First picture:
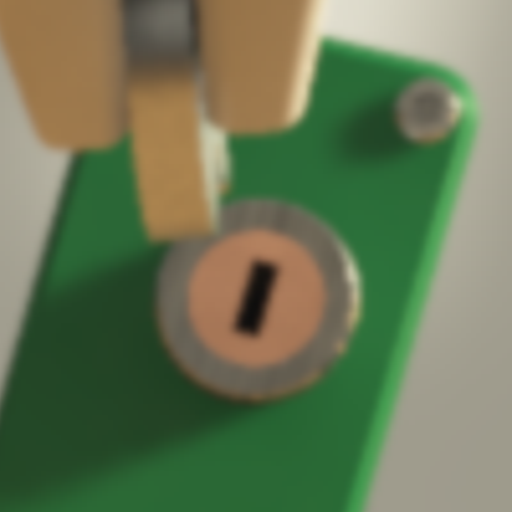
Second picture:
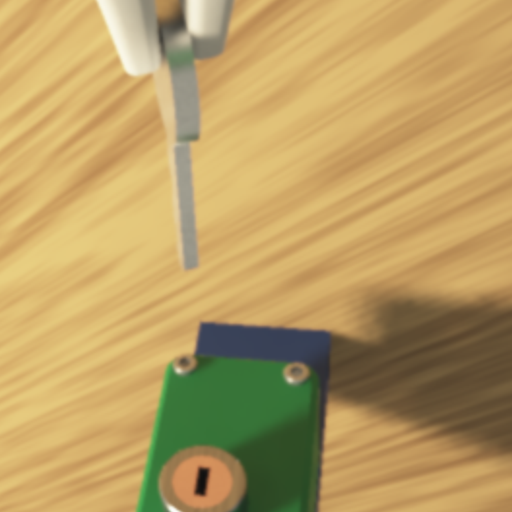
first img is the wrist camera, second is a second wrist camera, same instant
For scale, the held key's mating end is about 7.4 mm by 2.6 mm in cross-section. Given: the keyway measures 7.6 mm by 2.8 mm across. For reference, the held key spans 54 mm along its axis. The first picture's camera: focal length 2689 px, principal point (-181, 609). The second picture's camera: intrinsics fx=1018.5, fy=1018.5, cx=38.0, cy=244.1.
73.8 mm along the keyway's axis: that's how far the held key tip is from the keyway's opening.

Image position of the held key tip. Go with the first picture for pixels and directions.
(208, 164)
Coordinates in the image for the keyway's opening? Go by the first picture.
(256, 298)
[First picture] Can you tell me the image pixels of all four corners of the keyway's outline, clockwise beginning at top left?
(253, 257), (280, 265), (259, 338), (231, 331)
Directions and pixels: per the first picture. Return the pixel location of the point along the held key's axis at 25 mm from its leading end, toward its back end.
(187, 100)
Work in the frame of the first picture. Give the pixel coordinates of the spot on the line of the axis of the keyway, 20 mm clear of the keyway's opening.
(256, 272)
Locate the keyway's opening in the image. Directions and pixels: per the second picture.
(202, 481)
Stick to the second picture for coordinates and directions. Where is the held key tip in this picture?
(188, 265)
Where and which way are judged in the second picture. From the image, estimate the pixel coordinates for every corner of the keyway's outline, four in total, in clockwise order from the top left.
(198, 466), (210, 467), (205, 496), (193, 495)
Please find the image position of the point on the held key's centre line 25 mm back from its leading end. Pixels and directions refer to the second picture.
(179, 158)
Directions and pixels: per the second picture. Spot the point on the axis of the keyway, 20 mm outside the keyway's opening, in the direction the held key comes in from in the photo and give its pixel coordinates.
(194, 432)
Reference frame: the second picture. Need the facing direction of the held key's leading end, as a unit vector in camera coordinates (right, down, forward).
[0.16, 0.70, 0.70]
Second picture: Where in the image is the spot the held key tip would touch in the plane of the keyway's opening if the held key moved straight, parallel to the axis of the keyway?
(218, 483)
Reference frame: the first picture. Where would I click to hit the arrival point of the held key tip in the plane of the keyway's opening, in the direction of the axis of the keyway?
(219, 289)
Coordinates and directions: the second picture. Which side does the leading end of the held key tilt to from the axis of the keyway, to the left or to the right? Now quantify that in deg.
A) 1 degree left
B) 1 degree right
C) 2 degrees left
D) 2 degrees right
C
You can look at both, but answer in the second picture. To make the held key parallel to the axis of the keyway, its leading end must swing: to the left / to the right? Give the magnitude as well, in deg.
2 degrees right
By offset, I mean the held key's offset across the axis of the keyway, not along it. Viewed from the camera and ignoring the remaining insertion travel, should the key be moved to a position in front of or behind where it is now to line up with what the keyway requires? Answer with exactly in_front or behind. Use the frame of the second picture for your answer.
behind
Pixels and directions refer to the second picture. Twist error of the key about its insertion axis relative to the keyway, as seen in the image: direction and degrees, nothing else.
counterclockwise 21°
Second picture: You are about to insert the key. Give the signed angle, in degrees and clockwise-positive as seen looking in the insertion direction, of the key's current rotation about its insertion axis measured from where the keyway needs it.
-21°
